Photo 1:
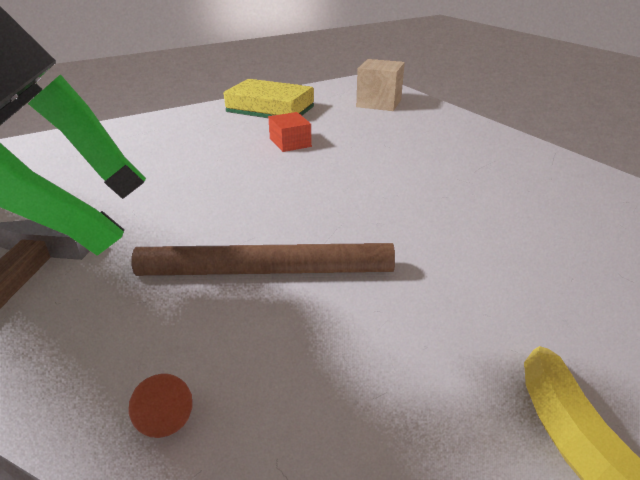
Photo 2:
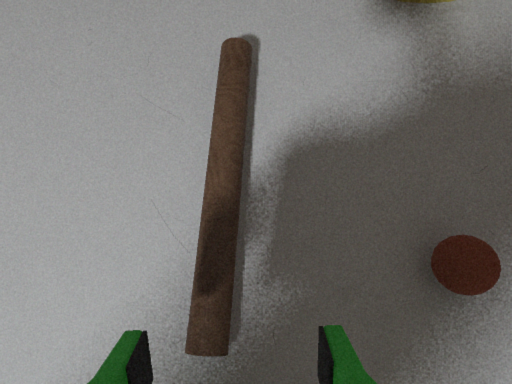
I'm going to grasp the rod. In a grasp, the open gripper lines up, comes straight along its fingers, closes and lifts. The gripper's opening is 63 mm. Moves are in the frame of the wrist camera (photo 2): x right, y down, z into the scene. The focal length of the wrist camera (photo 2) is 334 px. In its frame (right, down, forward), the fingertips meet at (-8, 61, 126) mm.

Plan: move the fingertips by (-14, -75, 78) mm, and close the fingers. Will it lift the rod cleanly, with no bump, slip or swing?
Yes.

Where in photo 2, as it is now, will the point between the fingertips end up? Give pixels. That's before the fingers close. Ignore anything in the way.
(219, 168)

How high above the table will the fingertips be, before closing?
15 mm
